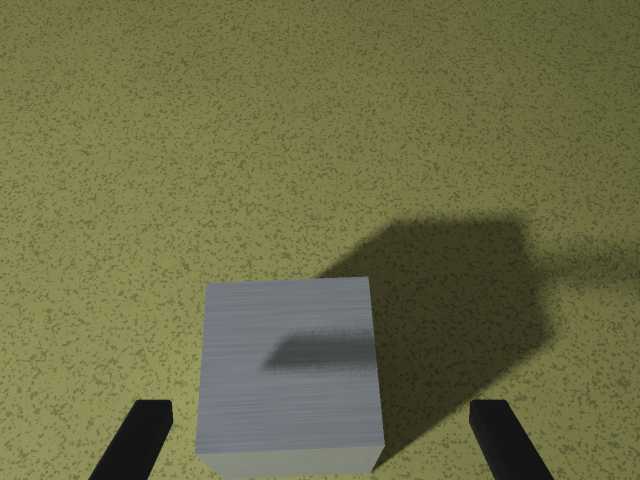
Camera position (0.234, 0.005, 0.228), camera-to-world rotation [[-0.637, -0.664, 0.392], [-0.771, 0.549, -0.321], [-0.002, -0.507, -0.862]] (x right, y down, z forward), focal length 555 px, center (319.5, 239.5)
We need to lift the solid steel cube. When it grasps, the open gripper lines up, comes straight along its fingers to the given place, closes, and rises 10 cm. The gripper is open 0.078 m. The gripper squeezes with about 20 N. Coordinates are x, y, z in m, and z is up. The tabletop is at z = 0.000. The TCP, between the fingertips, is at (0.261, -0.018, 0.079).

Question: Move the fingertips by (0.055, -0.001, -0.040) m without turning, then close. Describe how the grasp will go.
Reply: A finger hits the solid steel cube on the way in.

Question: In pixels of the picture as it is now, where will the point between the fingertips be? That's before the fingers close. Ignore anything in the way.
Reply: (227, 316)

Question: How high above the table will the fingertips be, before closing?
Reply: 0.039 m
